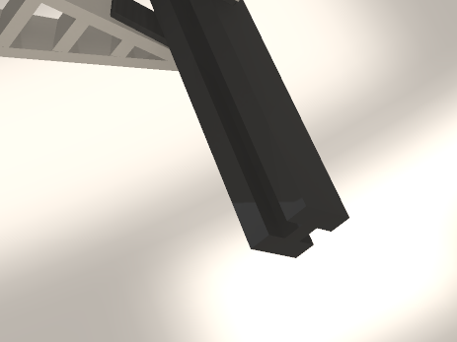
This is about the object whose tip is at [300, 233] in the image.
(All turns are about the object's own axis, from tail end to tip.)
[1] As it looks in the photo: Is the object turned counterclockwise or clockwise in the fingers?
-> Clockwise
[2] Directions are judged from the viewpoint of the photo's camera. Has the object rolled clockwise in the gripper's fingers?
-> Yes
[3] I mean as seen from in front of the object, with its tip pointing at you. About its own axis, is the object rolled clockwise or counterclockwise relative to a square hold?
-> Clockwise
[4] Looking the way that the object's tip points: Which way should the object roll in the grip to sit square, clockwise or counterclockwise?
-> Clockwise
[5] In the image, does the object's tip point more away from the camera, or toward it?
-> Toward
